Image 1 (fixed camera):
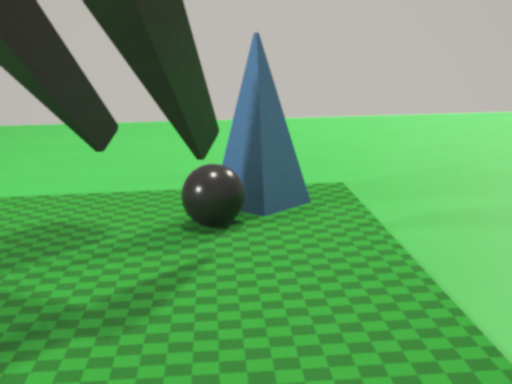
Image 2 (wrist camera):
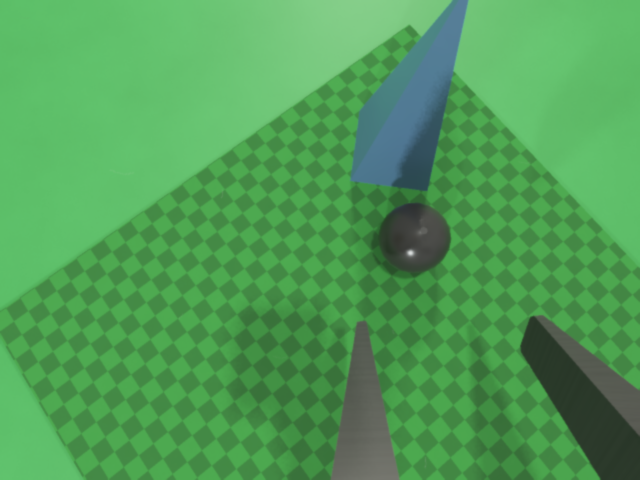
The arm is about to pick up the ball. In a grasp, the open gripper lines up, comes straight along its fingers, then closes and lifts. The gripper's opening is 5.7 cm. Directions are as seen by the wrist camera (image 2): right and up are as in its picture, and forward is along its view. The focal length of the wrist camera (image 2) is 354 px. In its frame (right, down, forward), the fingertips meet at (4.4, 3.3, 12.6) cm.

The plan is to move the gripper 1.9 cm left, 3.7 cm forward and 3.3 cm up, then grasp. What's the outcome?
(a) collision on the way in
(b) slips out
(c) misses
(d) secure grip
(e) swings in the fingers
a

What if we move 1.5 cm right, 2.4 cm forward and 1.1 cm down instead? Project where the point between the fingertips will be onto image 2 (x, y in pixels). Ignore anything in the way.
(460, 344)

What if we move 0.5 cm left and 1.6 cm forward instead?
(417, 323)

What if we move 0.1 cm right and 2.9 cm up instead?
(448, 252)

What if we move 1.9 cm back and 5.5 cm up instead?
(466, 168)

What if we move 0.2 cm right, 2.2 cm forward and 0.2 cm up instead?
(431, 314)

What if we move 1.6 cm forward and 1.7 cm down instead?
(431, 367)

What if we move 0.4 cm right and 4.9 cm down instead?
(456, 473)
